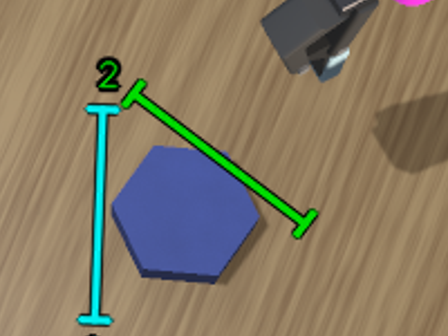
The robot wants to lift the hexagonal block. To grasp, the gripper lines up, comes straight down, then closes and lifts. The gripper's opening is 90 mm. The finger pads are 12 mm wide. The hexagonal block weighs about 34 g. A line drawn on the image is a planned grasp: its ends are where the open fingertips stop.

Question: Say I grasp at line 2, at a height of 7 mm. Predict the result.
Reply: A finger catches its edge, and pushes it aside.
